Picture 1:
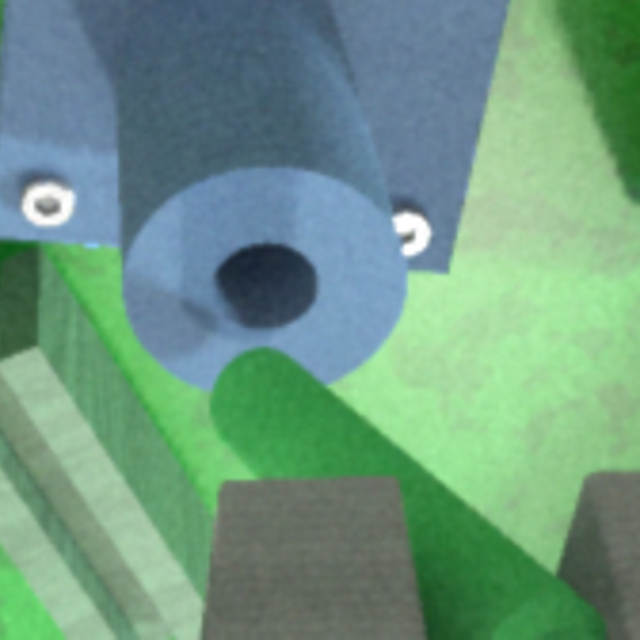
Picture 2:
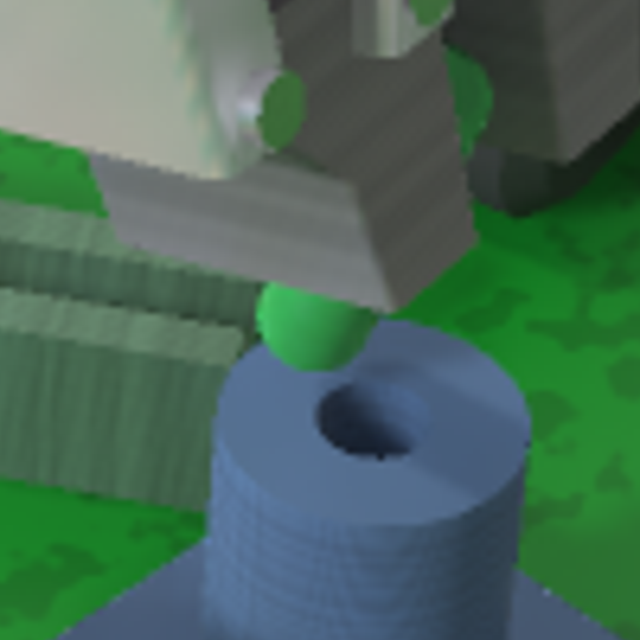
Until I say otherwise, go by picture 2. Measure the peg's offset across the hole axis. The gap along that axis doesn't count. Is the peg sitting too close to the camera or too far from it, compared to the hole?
Too far
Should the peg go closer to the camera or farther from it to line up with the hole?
Closer
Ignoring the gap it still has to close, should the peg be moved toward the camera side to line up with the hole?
Yes
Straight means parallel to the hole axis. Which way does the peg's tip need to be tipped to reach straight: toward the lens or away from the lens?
Toward the lens, by 27°.
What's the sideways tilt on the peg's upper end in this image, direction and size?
Right, 10°
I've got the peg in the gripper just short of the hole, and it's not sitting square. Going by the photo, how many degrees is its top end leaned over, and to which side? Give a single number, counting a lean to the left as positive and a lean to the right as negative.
-10°
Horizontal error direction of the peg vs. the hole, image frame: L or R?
L
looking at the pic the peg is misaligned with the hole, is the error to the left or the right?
to the left
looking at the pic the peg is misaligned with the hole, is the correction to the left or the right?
to the right
